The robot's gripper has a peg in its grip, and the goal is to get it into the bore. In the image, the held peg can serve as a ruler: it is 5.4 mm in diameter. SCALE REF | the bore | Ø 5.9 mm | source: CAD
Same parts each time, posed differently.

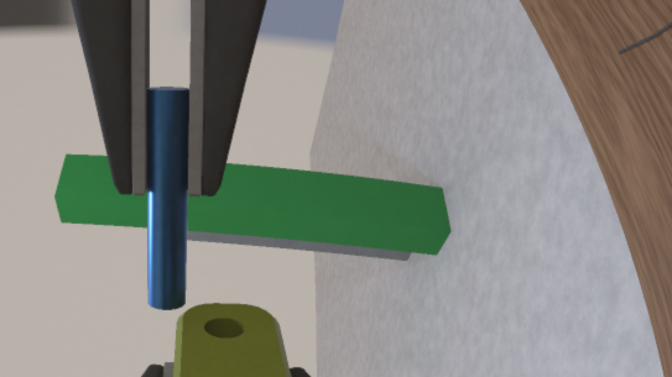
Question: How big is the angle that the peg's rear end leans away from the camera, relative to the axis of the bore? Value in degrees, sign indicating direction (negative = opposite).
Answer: 3
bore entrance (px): (224, 327)
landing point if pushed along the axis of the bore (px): (166, 324)

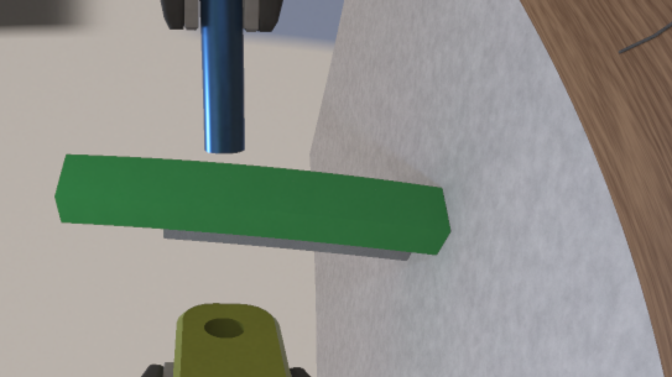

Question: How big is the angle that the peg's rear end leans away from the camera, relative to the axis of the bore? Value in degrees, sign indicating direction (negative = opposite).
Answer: -1
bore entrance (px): (224, 327)
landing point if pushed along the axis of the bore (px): (218, 314)

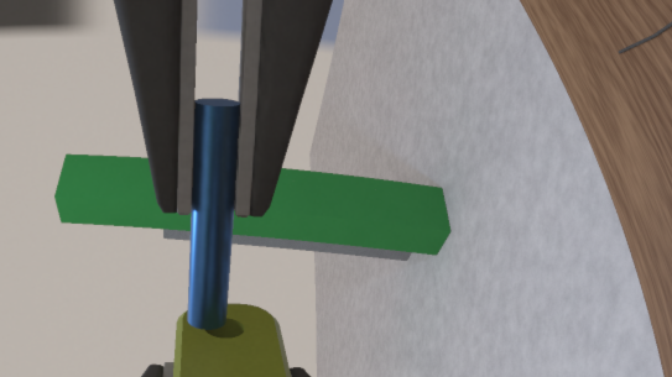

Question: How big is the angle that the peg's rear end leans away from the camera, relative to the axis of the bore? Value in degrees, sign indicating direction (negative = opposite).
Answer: -2
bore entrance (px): (224, 327)
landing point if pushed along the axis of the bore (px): (206, 337)

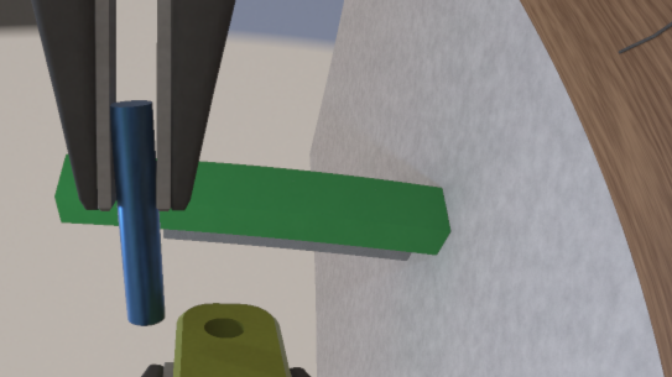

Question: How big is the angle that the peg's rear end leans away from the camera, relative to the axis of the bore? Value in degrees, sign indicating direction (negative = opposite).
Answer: 0
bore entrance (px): (224, 327)
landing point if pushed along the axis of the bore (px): (146, 330)

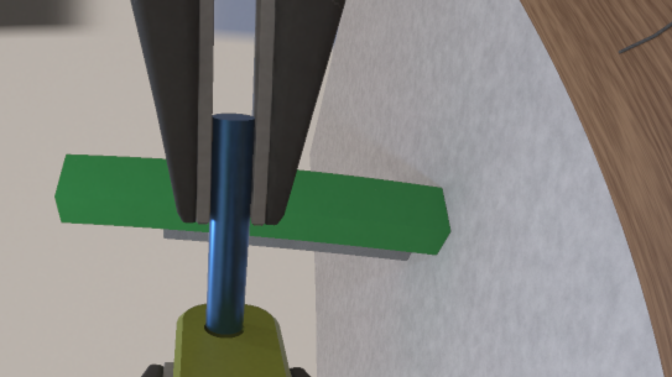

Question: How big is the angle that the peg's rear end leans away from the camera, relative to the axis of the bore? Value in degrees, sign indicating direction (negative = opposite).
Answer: 0
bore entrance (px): (224, 327)
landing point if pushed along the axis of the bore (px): (224, 327)

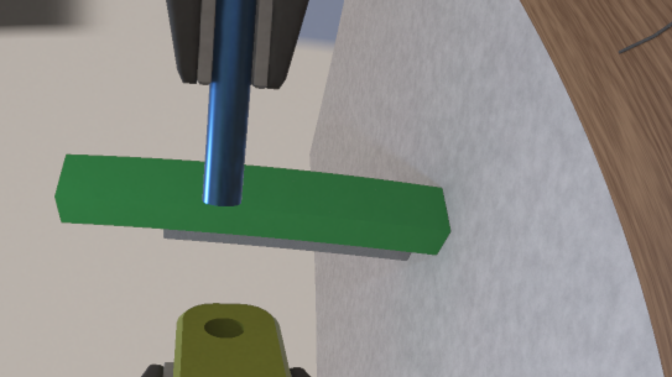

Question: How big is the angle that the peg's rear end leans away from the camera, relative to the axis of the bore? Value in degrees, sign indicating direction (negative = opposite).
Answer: 1
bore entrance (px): (224, 327)
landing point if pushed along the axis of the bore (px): (217, 313)

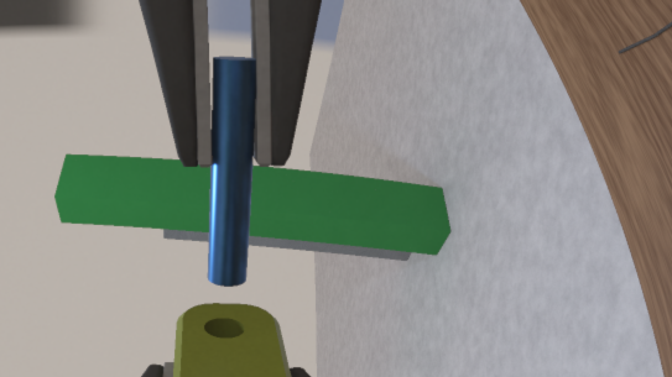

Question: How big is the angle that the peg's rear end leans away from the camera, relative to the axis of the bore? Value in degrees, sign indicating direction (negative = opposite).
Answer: 0
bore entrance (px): (224, 327)
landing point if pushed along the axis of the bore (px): (224, 328)
